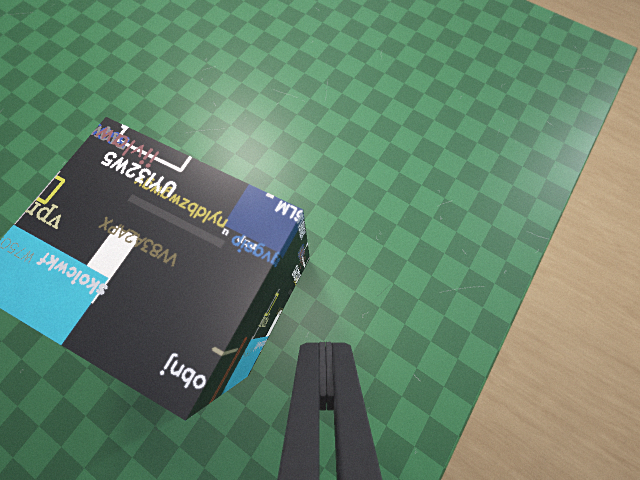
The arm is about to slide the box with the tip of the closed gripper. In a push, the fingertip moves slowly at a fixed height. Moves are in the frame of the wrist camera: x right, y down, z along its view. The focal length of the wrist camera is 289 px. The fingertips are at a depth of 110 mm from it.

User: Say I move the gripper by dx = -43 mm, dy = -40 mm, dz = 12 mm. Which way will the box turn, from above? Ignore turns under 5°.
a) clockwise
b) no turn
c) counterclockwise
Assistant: c

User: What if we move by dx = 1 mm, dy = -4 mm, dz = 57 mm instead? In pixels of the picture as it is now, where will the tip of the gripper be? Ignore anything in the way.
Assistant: [325, 304]

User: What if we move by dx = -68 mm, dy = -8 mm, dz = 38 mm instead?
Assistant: [190, 304]

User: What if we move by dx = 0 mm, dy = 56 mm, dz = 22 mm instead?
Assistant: [324, 452]

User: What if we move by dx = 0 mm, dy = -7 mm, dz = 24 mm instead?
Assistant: [324, 314]

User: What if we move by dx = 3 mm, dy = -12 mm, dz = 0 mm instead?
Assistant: [332, 318]

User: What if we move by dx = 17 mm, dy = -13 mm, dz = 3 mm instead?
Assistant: [369, 313]

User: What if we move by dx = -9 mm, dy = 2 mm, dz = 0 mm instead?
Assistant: [302, 352]

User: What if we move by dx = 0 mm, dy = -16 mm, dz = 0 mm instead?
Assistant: [325, 305]
